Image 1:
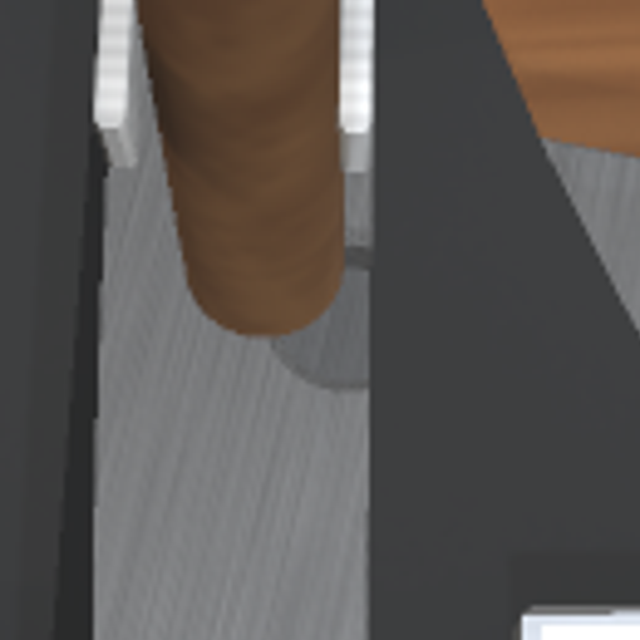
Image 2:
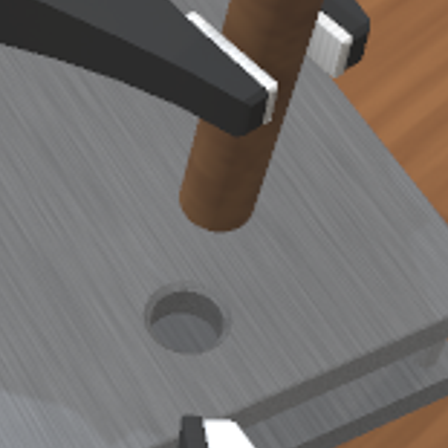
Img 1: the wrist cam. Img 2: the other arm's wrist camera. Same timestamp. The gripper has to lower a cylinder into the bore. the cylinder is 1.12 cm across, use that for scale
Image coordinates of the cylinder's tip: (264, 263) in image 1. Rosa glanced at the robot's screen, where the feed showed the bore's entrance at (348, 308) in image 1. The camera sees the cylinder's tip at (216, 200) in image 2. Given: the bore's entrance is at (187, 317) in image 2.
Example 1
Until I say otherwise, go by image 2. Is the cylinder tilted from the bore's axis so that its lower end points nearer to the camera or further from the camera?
further
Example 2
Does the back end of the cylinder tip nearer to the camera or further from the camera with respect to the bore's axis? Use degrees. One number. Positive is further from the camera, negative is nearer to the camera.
-3
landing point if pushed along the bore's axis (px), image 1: (276, 346)
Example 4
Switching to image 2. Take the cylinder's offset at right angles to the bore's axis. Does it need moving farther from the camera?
No.
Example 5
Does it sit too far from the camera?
Yes.
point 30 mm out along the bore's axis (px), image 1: (344, 181)
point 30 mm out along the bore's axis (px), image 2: (209, 199)
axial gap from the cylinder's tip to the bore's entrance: 22 mm
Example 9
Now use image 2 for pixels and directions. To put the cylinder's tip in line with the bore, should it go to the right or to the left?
left
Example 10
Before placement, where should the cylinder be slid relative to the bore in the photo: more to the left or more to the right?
It should be slid more to the left.
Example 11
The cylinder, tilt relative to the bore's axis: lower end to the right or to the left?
left
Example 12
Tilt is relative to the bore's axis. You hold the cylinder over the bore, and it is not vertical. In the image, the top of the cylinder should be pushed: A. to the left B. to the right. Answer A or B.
A
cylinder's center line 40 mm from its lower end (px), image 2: (269, 25)
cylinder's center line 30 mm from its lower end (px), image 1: (245, 66)
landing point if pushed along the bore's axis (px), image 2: (200, 285)
